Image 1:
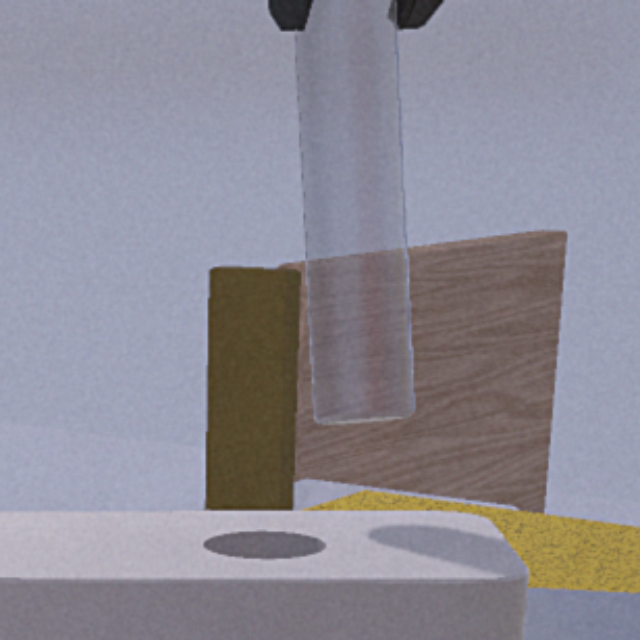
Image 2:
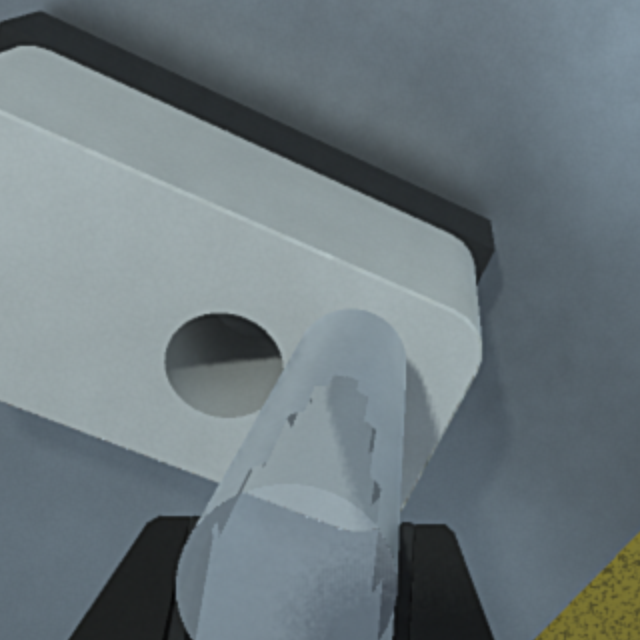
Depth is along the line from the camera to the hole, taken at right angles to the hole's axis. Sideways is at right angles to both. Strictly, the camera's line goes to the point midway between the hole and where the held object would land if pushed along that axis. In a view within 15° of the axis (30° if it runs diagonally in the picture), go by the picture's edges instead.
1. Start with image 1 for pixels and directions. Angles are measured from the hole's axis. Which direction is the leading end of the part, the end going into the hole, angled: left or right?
right

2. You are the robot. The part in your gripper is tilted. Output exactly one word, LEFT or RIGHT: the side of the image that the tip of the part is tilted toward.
RIGHT

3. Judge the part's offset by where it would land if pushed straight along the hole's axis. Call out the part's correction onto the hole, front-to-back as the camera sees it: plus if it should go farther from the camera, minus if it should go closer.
-20.3 mm

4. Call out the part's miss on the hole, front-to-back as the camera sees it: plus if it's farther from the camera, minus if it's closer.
+20.3 mm

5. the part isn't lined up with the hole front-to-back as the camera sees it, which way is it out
back, away from the camera

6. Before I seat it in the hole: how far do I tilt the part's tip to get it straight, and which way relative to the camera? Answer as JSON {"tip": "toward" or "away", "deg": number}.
{"tip": "away", "deg": 11}

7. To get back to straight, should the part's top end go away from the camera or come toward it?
Toward

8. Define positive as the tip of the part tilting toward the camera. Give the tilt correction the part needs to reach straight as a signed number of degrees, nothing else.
-11

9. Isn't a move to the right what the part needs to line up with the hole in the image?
No
